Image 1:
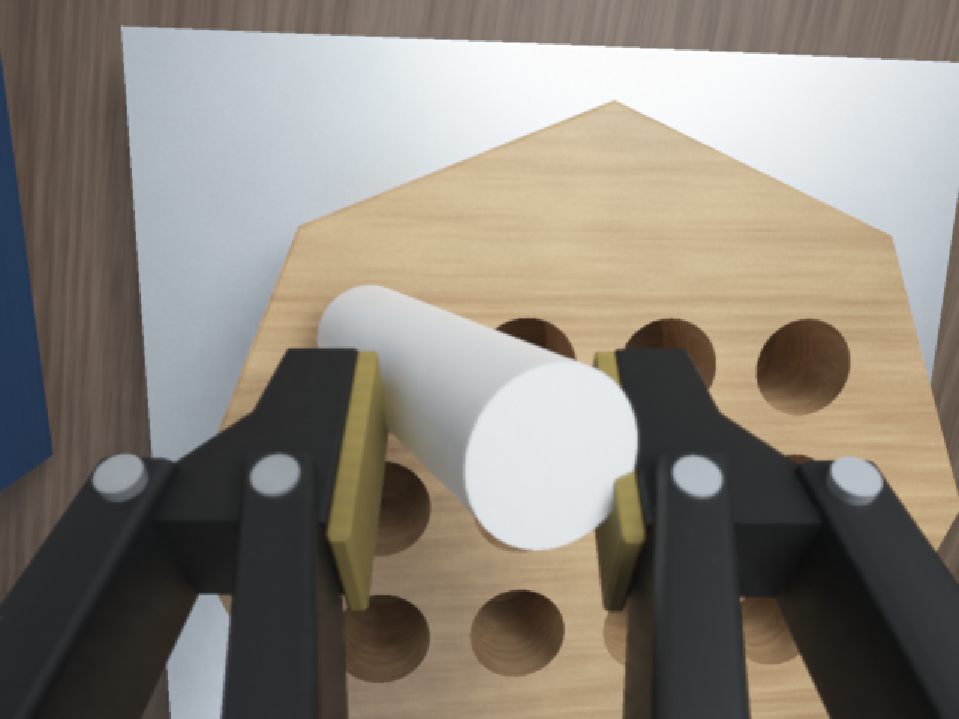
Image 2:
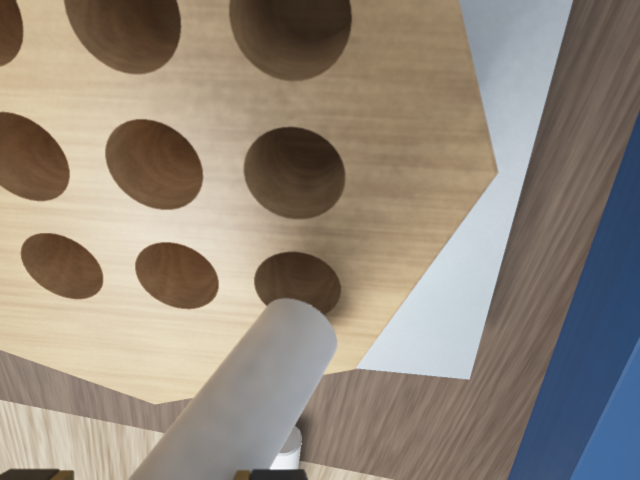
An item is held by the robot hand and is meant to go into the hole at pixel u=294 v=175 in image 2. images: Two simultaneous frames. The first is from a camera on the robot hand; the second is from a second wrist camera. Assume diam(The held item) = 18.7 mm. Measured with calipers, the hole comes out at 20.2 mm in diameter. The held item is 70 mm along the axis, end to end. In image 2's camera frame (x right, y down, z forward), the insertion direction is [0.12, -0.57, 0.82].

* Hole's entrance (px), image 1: x=379, y=509
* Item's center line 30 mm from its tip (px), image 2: x=228, y=436
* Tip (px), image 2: x=301, y=328
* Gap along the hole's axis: 5.8 mm
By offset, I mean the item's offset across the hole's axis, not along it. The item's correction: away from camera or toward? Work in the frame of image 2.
Toward the camera.
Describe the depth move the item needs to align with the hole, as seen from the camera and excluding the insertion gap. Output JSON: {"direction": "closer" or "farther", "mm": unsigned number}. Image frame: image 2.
{"direction": "closer", "mm": 34.5}
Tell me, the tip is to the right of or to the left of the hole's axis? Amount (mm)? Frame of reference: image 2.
Right, 9.6 mm
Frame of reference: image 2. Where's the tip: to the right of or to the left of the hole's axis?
Right
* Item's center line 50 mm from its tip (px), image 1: x=475, y=406
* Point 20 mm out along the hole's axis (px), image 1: x=376, y=555
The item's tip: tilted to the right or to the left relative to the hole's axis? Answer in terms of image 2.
Right
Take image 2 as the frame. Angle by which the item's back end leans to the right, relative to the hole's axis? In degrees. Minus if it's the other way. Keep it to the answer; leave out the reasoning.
-17
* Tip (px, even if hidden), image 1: x=367, y=336
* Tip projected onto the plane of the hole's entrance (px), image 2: x=305, y=311
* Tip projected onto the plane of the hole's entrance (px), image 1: x=369, y=331
